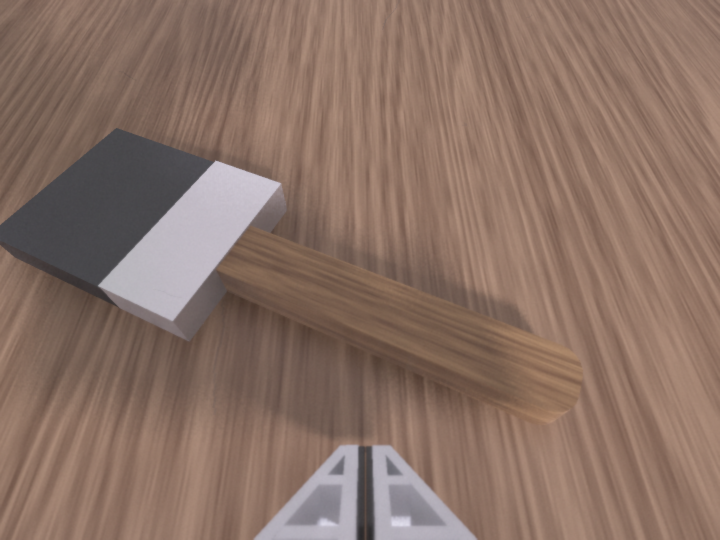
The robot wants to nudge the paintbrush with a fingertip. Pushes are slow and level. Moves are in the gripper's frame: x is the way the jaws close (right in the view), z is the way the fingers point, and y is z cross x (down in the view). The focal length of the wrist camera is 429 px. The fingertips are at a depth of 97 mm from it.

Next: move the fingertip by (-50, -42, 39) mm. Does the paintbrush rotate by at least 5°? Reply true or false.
false

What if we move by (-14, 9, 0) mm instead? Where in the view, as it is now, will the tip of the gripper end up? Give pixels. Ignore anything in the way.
(305, 495)
